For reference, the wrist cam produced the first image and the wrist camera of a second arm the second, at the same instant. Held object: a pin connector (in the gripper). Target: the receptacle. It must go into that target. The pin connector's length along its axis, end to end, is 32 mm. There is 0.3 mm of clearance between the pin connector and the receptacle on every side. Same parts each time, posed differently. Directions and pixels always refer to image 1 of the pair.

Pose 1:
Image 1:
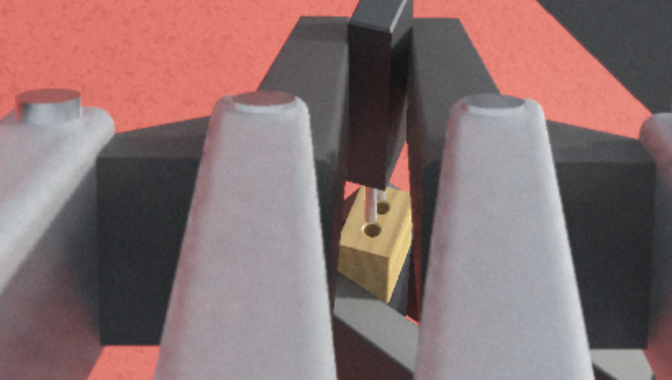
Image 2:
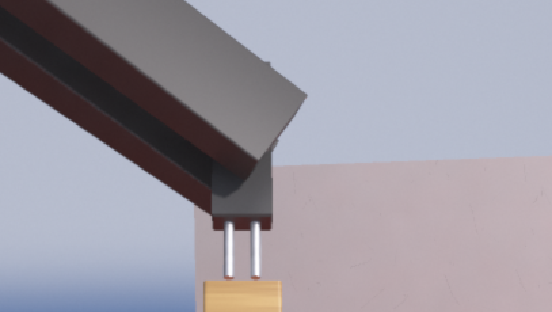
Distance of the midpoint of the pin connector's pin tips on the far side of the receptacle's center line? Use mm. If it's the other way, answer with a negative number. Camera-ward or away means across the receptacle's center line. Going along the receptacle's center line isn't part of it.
0.0

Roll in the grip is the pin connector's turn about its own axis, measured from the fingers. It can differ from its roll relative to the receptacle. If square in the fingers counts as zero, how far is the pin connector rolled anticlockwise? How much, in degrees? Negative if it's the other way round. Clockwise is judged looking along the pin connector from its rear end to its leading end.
-17

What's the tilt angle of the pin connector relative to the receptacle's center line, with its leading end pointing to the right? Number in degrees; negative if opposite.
0

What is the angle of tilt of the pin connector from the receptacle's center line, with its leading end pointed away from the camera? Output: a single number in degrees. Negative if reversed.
0

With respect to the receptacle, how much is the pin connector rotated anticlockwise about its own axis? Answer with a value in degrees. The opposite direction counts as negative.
0

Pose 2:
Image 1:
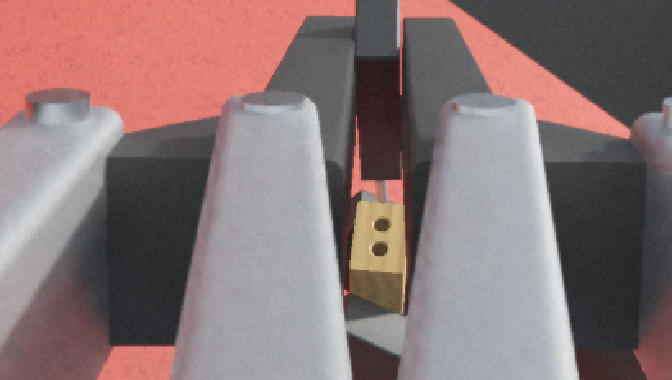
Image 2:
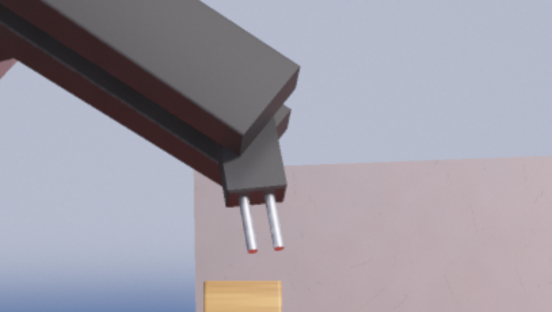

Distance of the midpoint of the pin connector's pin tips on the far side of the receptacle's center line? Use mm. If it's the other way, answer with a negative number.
3.0

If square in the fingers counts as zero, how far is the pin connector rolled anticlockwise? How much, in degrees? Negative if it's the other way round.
0

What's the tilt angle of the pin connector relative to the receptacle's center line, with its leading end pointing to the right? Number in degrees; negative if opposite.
1

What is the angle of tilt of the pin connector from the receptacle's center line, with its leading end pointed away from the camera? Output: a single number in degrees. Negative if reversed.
9

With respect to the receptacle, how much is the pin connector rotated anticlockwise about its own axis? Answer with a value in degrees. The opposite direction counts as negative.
4

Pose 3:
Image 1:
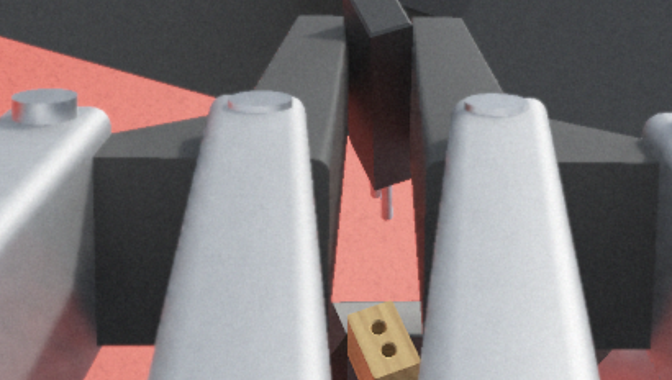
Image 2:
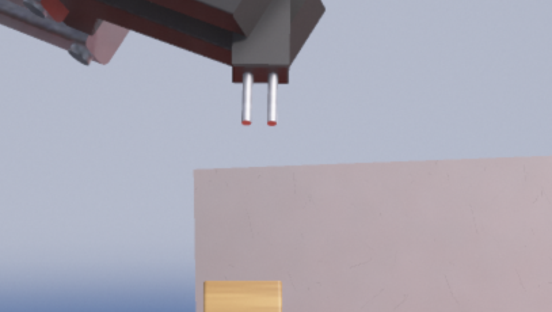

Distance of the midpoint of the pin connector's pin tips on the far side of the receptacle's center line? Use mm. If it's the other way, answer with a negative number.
2.2

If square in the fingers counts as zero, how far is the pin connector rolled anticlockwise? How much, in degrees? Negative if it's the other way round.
22

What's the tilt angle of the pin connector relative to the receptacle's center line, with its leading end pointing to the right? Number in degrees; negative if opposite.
1

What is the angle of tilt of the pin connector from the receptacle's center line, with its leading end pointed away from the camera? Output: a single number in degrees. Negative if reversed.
-1

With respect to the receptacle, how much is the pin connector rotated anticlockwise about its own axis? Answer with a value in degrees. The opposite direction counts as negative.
-1
